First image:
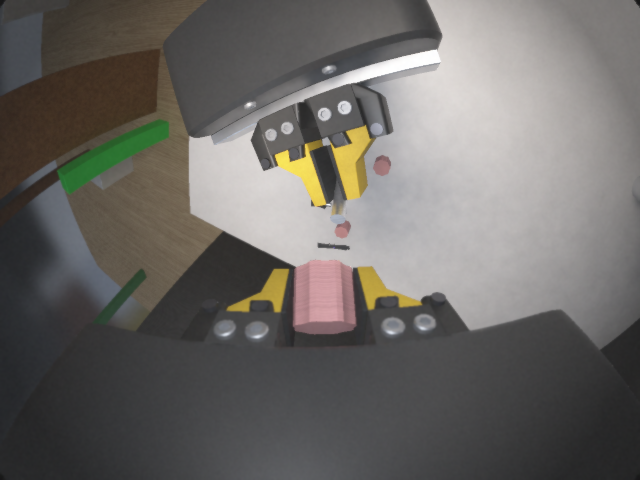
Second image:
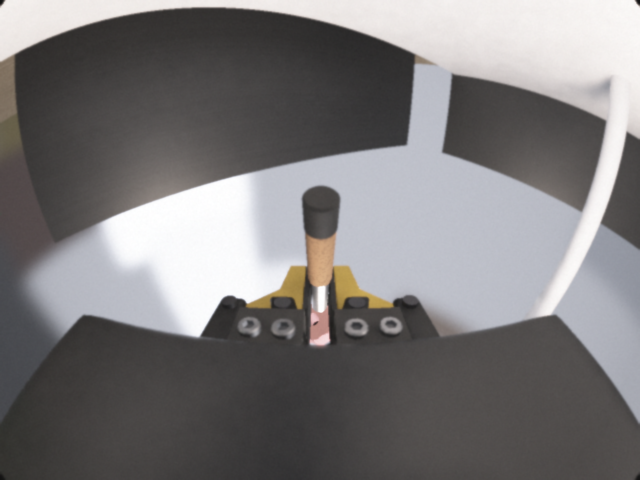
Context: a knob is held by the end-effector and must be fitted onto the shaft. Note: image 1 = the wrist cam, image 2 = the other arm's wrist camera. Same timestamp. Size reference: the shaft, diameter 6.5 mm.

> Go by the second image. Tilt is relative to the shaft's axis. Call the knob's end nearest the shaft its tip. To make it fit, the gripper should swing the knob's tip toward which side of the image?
Right

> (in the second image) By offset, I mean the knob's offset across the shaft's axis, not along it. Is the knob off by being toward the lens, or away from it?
Away from the lens, 1.1 mm.

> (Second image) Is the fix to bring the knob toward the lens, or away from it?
Toward the lens, 1.1 mm.

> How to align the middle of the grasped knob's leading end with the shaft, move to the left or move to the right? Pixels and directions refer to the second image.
Right

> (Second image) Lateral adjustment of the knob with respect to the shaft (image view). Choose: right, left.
Right

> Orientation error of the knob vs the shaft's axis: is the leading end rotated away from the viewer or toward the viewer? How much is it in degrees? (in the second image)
Toward, 4°
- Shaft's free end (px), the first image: (337, 219)
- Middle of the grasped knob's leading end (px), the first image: (323, 272)
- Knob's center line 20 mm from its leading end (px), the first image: (324, 324)
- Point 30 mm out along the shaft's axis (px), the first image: (327, 286)
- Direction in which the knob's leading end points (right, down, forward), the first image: [-0.02, -0.84, 0.54]
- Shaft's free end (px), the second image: (319, 305)
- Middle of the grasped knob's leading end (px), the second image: (312, 319)
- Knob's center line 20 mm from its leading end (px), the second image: (318, 327)
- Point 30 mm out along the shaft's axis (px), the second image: (319, 324)
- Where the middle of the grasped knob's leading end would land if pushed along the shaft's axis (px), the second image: (311, 302)
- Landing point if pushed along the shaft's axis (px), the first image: (331, 221)

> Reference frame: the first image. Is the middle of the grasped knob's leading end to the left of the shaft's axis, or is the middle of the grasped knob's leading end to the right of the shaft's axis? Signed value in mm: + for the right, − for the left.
-2.5

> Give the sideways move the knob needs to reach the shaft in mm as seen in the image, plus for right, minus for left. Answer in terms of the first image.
+2.5 mm
